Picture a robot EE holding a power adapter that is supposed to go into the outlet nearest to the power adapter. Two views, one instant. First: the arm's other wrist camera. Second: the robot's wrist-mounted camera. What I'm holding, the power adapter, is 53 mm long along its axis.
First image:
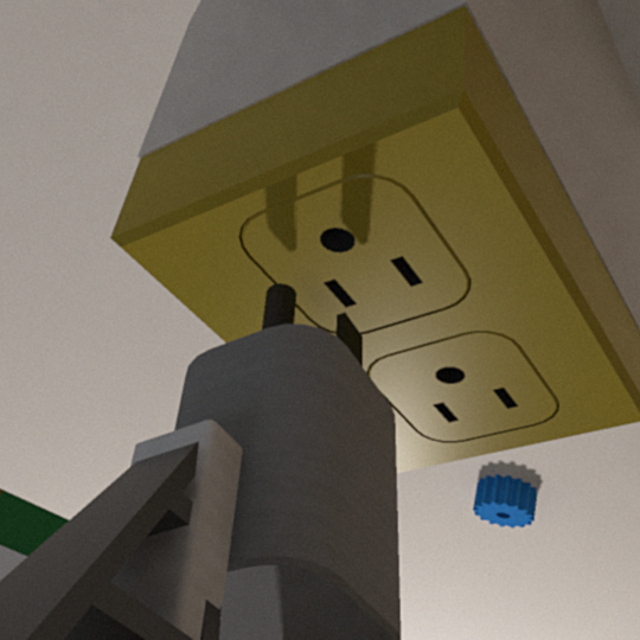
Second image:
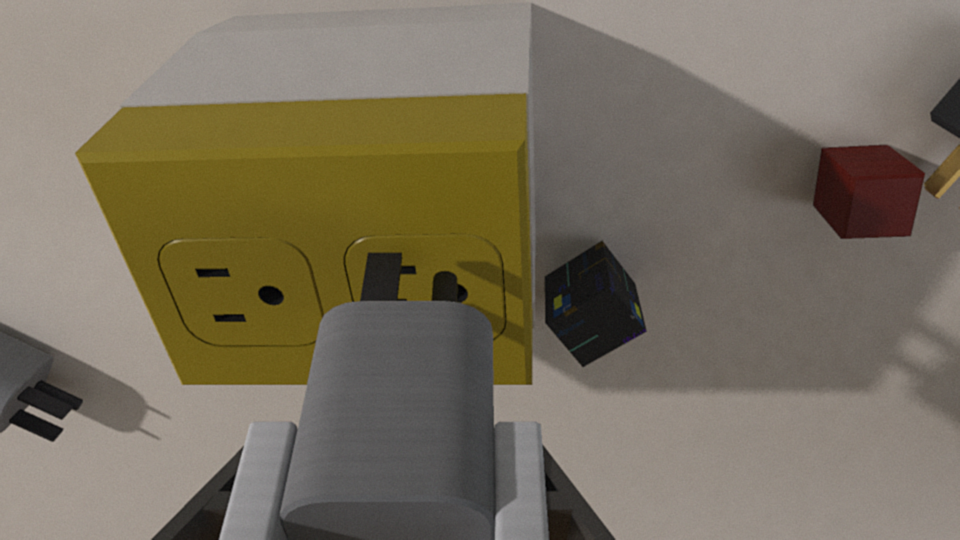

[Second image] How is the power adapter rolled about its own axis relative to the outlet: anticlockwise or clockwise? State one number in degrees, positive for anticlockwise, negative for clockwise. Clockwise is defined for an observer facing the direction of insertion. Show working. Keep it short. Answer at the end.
Across its tip, its midline runs from (372, 277) to (457, 277)
Matched to the outlet, that would run from (373, 279) to (457, 275)
So it's rolled about 4° clockwise
Final answer: -4

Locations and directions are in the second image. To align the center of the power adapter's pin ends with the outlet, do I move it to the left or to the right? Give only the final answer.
right

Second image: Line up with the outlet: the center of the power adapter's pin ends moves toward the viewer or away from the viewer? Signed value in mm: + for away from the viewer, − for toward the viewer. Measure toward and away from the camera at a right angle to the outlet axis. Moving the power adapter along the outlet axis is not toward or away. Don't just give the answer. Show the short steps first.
The second image: tip at (414, 277), outlet at (427, 293)
The first image: tip at (300, 316), outlet at (356, 263)
Let g be the gap along the axis, d the offset away from the second image's camera, and s the offset to the right in the second image
s ≈ -3.0 mm
In the second image it looks -2.7 mm out along the axis: 0.65 g + 0.76 d + 0.01 s = -2.7
In the first image it looks 9.6 mm out along the axis: 0.74 g - 0.24 d - 0.63 s = 9.6
Solving: g = 7.3 mm, d = -9.7 mm
Final answer: 9.7

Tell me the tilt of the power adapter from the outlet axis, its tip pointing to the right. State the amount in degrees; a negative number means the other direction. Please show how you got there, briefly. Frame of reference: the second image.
Tip at (414, 277)
50 mm back along its center line: (392, 524)
If it were straight, that would be at (366, 501)
The difference has a component of 29.5 px to the right
At about 7.09 px/mm, that's 29.5 / 7.09 = 4.2 mm
Its tail end leans asin(4.2 / 50) = 5° that way, so its tip points to the left
Final answer: -5

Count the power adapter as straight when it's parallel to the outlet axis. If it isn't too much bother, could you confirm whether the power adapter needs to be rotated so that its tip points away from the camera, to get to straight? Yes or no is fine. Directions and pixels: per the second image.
Yes

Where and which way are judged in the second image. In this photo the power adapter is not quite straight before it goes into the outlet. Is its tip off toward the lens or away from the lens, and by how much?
Toward the lens, 6°
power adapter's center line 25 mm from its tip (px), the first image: (289, 441)
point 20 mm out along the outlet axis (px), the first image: (344, 364)
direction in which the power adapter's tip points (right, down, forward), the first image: [0.00, -0.71, 0.71]
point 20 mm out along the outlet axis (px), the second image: (414, 361)
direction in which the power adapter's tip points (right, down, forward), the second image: [0.00, -0.71, 0.71]
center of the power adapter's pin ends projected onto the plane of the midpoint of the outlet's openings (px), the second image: (419, 255)
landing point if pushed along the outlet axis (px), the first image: (306, 282)

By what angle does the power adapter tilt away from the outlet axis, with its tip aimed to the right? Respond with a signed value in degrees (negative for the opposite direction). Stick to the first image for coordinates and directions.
-4

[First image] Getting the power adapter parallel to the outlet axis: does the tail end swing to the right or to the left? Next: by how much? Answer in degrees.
4 deg left

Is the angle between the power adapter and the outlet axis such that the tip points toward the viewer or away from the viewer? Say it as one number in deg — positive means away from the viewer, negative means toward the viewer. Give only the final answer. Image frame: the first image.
7
